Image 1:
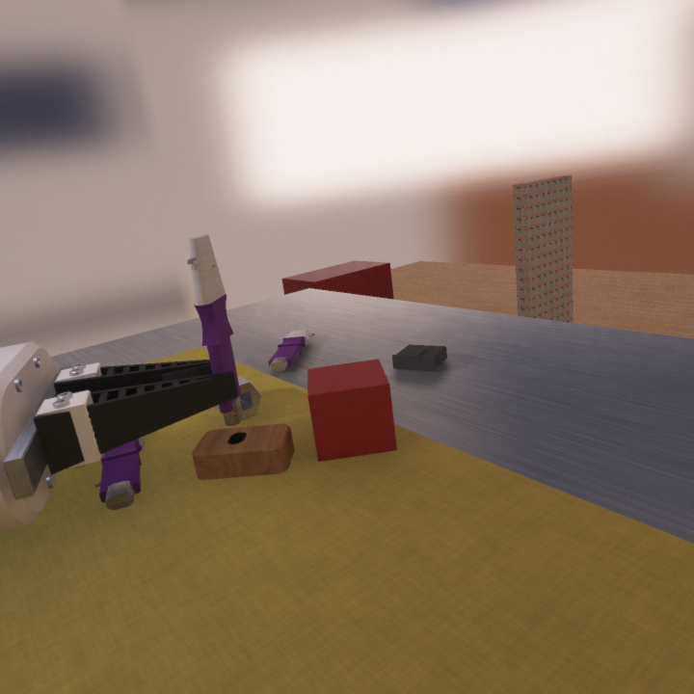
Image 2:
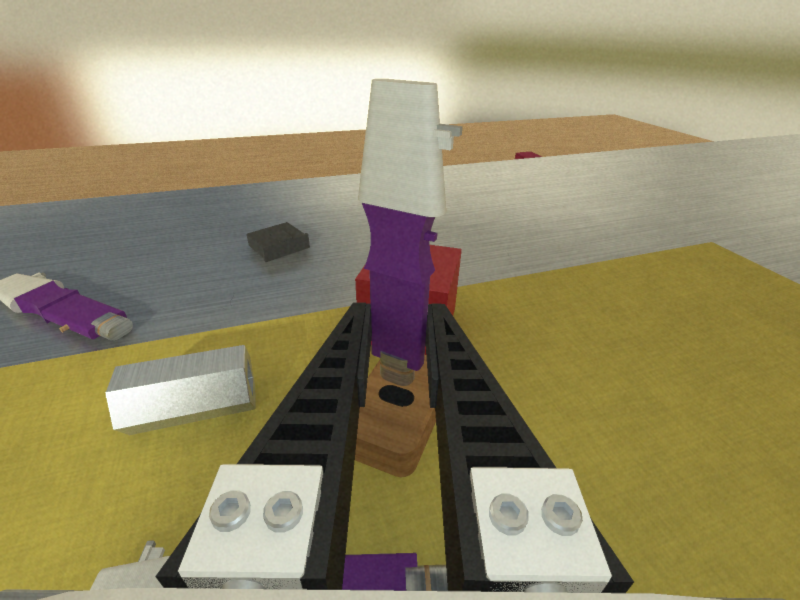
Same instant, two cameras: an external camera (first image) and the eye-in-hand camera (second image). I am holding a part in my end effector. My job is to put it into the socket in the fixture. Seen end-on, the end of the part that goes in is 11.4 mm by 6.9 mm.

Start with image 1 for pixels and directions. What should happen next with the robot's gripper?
Twist the part 4° counterclockwise, as seen from its top. Then push it straight in.
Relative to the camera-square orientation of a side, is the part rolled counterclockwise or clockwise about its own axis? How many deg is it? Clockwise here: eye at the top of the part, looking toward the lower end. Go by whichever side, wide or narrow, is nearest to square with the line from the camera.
clockwise, 23°
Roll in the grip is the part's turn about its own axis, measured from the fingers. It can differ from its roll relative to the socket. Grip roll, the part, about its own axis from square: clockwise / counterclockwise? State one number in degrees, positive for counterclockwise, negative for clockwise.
-27
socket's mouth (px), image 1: [237, 438]
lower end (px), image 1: [234, 421]
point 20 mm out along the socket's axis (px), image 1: [229, 398]
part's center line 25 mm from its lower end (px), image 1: [224, 369]
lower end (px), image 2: [397, 376]
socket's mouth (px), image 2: [396, 395]
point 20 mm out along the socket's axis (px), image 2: [397, 349]
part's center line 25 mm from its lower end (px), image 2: [398, 312]
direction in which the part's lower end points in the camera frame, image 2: [-0.02, 0.83, 0.56]
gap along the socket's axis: 0.0086 m
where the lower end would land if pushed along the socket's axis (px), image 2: [396, 394]
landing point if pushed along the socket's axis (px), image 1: [237, 438]
